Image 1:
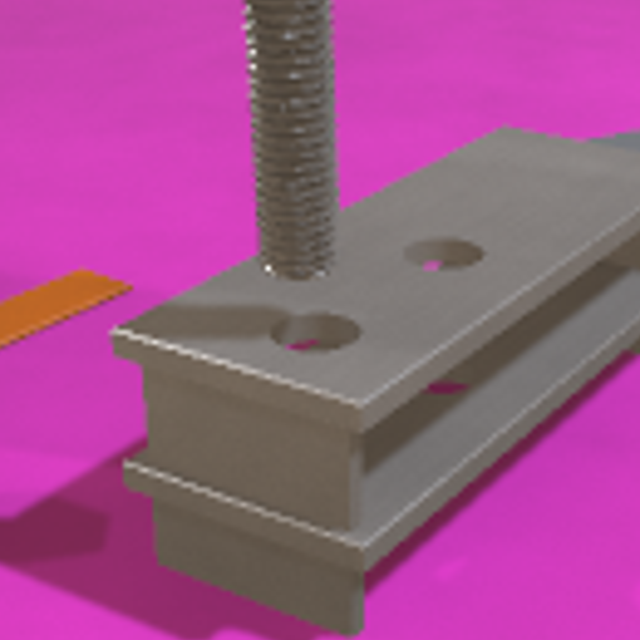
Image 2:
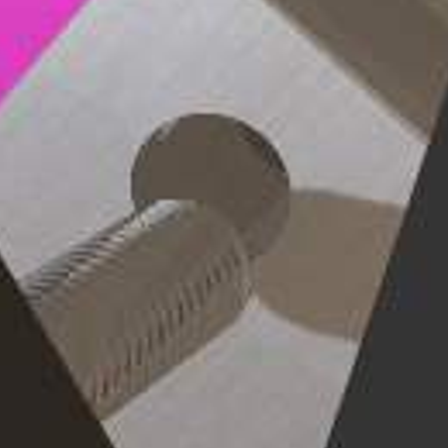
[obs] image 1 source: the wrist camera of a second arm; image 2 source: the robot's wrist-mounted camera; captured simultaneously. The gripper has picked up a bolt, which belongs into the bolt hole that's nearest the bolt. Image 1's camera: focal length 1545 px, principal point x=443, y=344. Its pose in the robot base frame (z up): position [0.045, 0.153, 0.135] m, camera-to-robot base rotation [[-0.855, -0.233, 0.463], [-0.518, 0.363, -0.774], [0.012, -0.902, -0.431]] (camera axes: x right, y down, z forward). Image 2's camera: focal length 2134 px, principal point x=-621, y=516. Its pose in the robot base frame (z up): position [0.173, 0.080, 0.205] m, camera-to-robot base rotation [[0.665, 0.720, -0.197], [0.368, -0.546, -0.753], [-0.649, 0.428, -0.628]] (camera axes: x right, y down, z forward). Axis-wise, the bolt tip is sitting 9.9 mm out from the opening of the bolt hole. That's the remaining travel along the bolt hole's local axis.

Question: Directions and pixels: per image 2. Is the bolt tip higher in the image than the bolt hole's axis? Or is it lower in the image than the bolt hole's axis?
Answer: lower

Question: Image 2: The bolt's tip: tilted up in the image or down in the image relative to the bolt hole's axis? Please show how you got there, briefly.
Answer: Tip at x=178, y=270
20 mm back along its center line: x=71, y=342
If it were straight, that would be at x=65, y=368
The difference has a component of 26.8 px up in the image
At about 12.24 px/mm, that's 26.8 / 12.24 = 2.2 mm
Its rear end leans asin(2.2 / 20) = 6° that way, so its tip points down in the image
Answer: down

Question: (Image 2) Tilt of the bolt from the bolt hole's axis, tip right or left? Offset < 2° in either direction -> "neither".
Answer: neither

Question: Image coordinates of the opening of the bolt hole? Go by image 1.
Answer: x=315, y=332

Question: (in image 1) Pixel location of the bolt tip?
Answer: x=300, y=261

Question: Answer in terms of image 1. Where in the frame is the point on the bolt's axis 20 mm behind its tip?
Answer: x=294, y=133

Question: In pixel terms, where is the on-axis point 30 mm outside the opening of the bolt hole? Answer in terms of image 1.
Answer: x=310, y=132

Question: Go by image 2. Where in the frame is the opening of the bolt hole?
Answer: x=209, y=191

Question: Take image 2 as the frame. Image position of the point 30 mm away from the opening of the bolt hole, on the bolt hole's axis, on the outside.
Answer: x=41, y=328

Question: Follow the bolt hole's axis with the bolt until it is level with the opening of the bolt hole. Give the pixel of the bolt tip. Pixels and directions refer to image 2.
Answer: x=229, y=227

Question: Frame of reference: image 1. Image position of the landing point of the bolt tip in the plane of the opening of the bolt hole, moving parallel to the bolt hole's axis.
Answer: x=302, y=324
